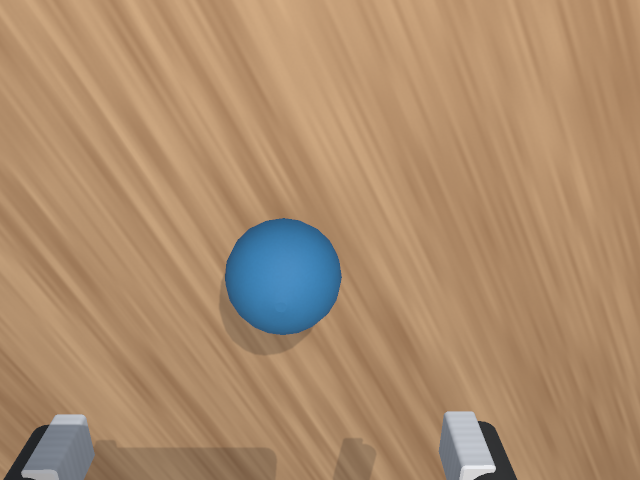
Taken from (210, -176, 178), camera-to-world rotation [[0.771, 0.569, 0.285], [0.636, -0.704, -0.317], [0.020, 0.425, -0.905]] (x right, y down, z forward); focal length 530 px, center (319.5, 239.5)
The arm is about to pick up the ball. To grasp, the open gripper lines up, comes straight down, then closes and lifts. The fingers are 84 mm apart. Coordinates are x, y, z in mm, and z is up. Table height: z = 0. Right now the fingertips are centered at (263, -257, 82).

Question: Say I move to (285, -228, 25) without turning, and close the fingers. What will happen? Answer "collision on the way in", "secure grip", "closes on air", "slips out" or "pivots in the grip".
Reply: collision on the way in
